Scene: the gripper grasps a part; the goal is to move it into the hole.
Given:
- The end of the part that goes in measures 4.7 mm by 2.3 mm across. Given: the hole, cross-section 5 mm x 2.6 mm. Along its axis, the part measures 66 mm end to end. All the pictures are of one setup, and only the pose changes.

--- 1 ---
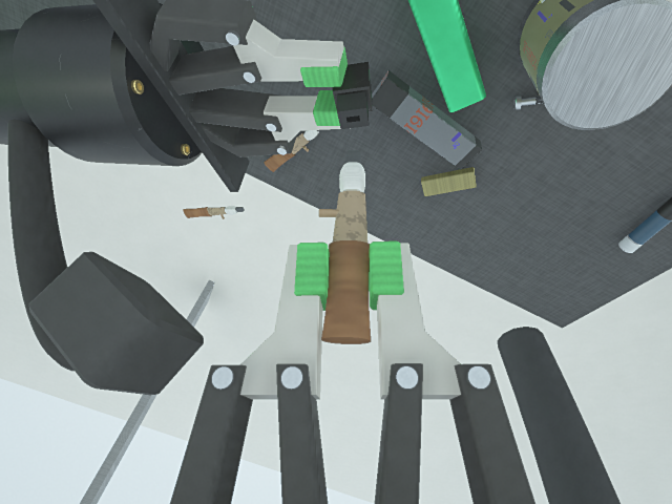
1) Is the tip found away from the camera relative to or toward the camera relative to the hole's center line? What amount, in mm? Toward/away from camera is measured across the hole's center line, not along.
Toward, 5 mm
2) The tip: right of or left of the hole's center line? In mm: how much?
0 mm
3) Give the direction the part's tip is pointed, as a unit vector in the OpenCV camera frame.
[0.05, -0.83, 0.56]

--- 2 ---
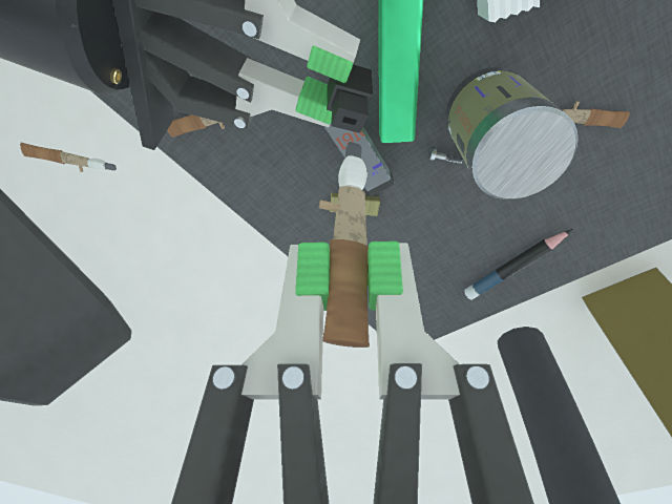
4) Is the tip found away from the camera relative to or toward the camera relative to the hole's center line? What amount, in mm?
Toward, 3 mm
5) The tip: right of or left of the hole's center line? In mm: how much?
Right, 1 mm
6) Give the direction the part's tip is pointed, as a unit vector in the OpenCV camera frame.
[0.04, -0.87, 0.49]

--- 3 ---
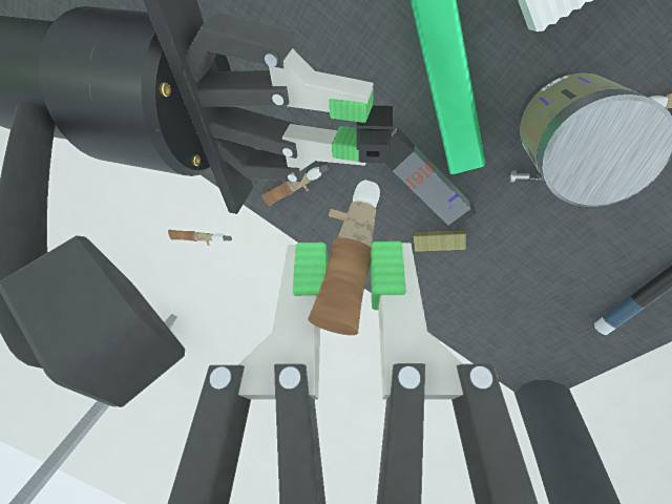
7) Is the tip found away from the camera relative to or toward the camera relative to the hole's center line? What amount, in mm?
Toward, 2 mm
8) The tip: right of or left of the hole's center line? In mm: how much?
0 mm
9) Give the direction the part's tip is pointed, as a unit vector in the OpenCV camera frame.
[0.19, -0.66, 0.72]

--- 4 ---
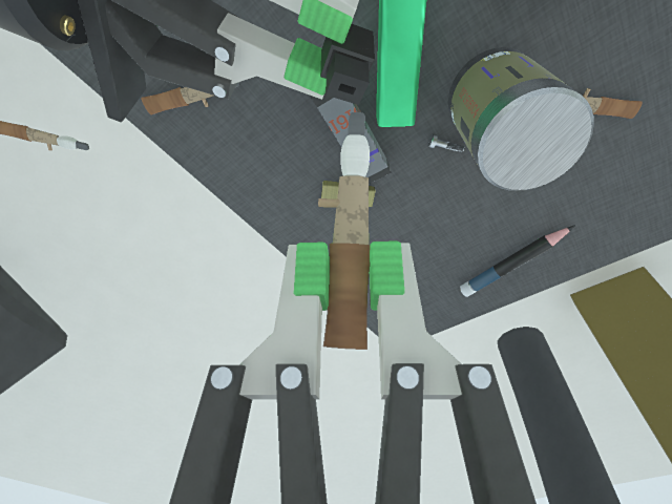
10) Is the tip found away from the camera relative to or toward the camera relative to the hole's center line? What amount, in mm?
0 mm
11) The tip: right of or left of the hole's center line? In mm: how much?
Right, 3 mm
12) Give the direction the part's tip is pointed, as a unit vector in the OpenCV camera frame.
[0.05, -0.99, 0.14]

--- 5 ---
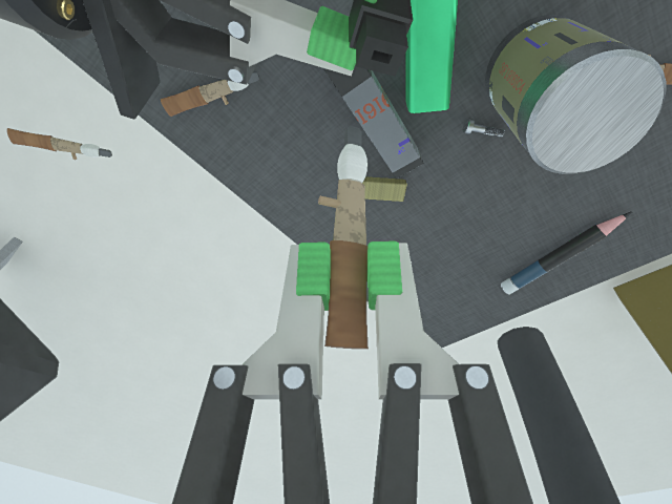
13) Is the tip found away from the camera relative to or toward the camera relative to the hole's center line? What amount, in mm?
Away, 22 mm
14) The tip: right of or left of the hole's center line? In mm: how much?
Left, 9 mm
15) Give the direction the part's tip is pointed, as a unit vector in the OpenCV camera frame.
[0.04, -0.95, 0.32]

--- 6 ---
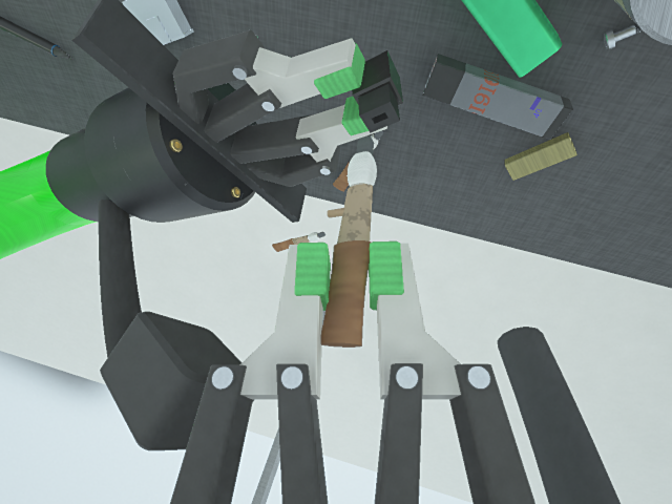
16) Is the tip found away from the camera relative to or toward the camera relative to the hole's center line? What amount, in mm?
Away, 1 mm
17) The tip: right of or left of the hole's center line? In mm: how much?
Left, 5 mm
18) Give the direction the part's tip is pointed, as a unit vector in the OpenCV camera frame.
[0.13, -0.90, 0.43]

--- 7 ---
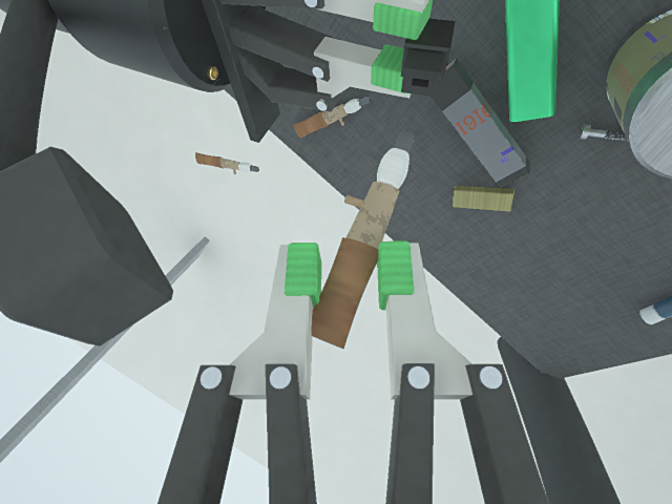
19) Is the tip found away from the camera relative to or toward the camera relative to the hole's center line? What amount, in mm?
Away, 6 mm
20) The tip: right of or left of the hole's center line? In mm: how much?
0 mm
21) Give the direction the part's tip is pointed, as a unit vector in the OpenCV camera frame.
[0.38, -0.89, 0.27]

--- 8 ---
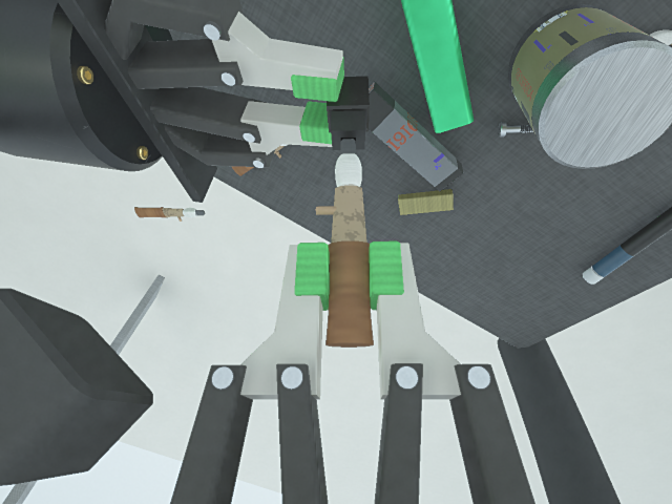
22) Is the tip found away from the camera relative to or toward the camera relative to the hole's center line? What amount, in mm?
0 mm
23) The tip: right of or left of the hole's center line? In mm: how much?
0 mm
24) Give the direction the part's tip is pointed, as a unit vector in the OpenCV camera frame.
[0.00, -0.89, 0.46]
